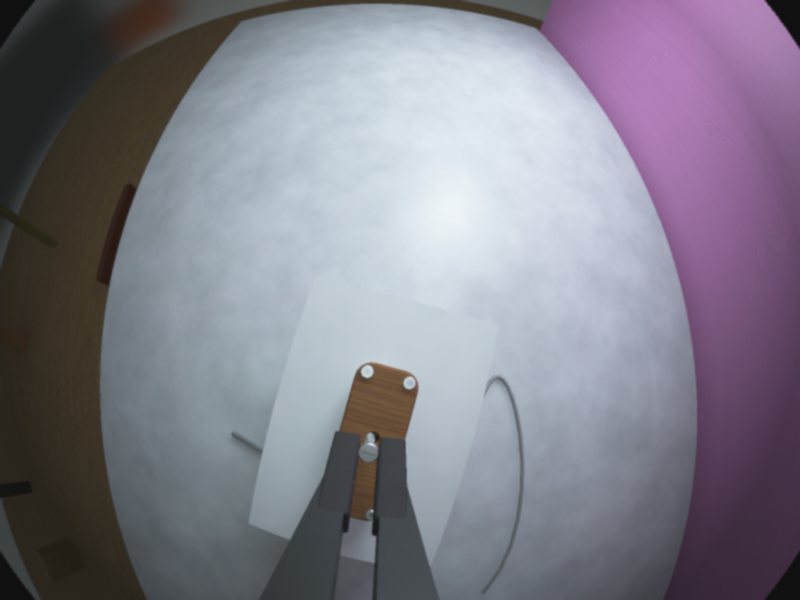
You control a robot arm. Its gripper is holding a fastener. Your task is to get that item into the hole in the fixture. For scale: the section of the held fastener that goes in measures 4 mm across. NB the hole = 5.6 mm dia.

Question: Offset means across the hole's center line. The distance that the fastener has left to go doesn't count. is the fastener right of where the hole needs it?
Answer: no
